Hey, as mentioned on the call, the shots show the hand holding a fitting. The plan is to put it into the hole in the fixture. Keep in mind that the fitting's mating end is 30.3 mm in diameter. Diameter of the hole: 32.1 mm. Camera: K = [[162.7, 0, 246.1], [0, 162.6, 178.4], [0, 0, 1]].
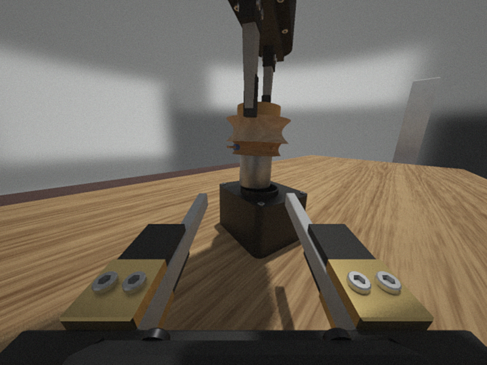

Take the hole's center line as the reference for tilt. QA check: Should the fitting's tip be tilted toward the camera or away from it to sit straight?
The tip should be tilted 3° away from the camera.
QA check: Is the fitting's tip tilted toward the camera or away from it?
The tip is tilted 3° toward the camera.
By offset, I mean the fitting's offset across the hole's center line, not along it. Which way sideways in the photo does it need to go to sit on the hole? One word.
right
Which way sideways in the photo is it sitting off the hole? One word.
left
